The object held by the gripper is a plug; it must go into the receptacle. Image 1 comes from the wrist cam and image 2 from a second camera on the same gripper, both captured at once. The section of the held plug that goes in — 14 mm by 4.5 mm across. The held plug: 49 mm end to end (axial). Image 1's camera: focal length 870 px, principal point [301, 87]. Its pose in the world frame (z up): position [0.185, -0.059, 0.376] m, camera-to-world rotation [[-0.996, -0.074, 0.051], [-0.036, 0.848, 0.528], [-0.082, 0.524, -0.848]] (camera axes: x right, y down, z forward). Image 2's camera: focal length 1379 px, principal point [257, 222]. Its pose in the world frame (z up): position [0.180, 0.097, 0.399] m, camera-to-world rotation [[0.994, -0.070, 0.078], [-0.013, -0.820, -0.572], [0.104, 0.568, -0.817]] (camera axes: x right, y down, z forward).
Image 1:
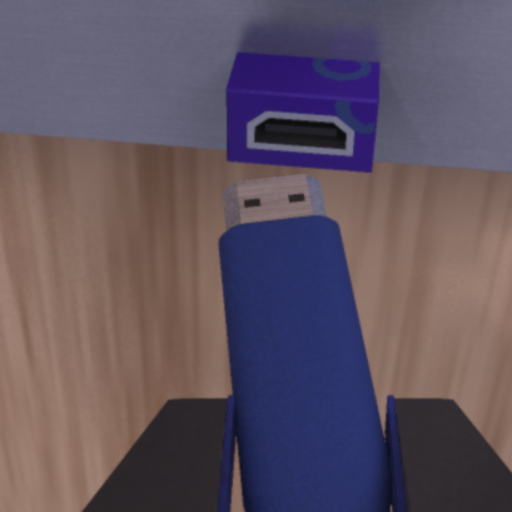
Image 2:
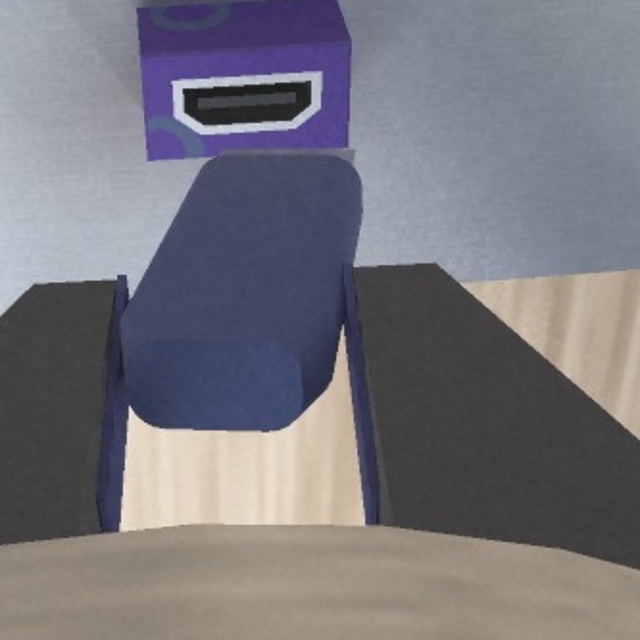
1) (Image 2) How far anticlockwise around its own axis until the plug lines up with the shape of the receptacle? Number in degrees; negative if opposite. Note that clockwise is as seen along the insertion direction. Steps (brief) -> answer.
Across its tip, its midline runs from [224, 168] to [356, 168]
Matched to the receptacle, that would run from [224, 166] to [356, 170]
So it's rolled about 2° anticlockwise
=> -2

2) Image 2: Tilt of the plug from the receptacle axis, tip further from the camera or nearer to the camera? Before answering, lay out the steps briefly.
Tip at [289, 168]
30 mm back along its center line: [249, 282]
If it were straight, that would be at [332, 352]
The difference has a component of 72.7 px nearer to the camera
At about 8.99 px/mm, that's 72.7 / 8.99 = 8.1 mm
Its back end leans asin(8.1 / 30) = 16° that way, so its tip points further from the camera
=> Further

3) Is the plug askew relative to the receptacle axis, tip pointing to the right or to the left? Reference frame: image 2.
Right
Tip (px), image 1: [271, 186]
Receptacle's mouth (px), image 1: [300, 133]
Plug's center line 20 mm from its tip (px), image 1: [290, 309]
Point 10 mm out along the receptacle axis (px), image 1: [294, 171]
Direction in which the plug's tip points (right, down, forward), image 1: [-0.14, -0.71, 0.69]
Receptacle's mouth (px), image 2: [247, 104]
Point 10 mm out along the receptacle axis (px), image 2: [256, 150]
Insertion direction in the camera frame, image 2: [-0.10, -0.57, 0.82]
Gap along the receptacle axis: 13.9 mm
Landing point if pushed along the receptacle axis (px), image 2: [274, 102]
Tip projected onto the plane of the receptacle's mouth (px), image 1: [281, 131]

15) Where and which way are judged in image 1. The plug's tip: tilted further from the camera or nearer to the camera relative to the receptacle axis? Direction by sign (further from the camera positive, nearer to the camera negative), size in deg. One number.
-12

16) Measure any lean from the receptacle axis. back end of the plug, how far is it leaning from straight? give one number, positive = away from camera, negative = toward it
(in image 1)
+12°
